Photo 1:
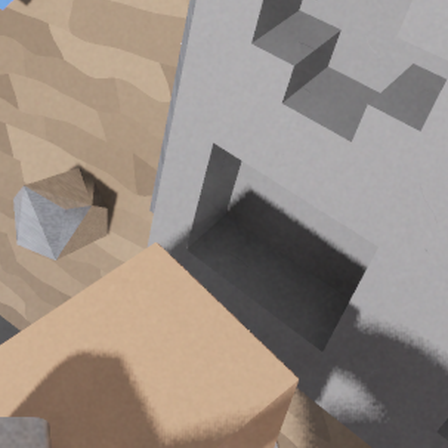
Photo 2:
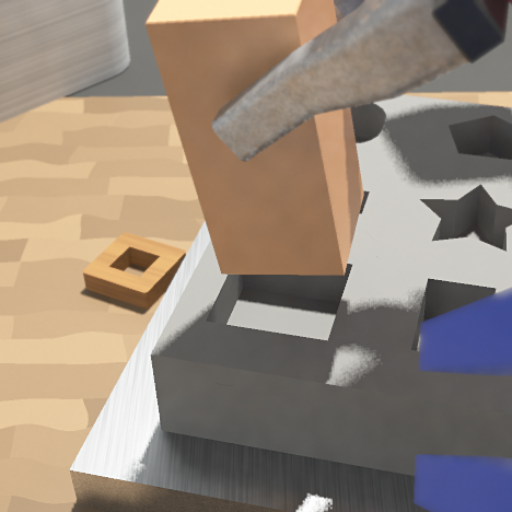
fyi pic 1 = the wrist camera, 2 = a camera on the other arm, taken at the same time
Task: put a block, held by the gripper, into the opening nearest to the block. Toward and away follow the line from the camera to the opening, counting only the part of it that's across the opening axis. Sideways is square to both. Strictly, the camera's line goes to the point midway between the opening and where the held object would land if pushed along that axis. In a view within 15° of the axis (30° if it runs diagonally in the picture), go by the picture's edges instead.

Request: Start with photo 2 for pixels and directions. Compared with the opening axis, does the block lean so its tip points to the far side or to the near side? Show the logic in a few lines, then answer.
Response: If it were straight, the block would be seen about 54° from end-on
It's seen about 51° from end-on
Its back end leans 54 - 51 = 3° to the near side, so its tip points to the far side
Answer: far side
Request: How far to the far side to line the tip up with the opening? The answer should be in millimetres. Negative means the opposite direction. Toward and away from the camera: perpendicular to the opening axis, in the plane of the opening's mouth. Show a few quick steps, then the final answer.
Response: Photo 2: tip at (294, 234), opening at (281, 291)
Photo 1: tip at (213, 351), opening at (268, 248)
Let g be the gap along the axis, d the offset away from photo 2's camera, and s the offset to the right in photo 2
s ≈ 3.2 mm
In photo 2 it looks 12.8 mm out along the axis: 0.77 g + 0.63 d - 0.01 s = 12.8
In photo 1 it looks 17.3 mm out along the axis: 0.78 g - 0.54 d - 0.31 s = 17.3
Solving: g = 20.3 mm, d = -4.5 mm
Answer: 4.5
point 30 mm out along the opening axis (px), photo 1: (154, 358)
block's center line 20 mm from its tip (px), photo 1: (113, 428)
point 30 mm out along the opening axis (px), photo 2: (279, 186)
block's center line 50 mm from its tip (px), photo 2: (248, 29)
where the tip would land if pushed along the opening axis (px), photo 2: (295, 304)
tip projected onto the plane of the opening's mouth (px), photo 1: (285, 277)
